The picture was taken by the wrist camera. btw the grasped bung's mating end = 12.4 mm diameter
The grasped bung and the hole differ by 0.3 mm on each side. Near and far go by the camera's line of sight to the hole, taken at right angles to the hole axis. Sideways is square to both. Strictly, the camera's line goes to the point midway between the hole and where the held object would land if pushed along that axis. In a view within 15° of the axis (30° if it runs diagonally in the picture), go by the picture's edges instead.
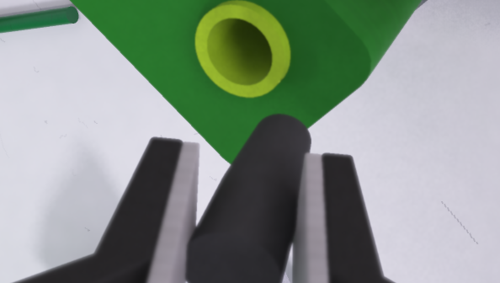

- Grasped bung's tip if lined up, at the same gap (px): (209, 77)
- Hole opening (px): (239, 52)
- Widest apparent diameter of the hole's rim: 73 px
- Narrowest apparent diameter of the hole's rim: 59 px
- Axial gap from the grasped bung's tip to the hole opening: 1.1 cm
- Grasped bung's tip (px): (282, 138)
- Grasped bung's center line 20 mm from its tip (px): (252, 215)
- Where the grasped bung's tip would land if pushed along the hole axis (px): (306, 109)
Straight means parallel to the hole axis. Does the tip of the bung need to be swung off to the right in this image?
Yes.
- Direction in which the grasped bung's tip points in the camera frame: [0.18, -0.50, 0.85]
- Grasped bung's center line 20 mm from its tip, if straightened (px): (227, 207)
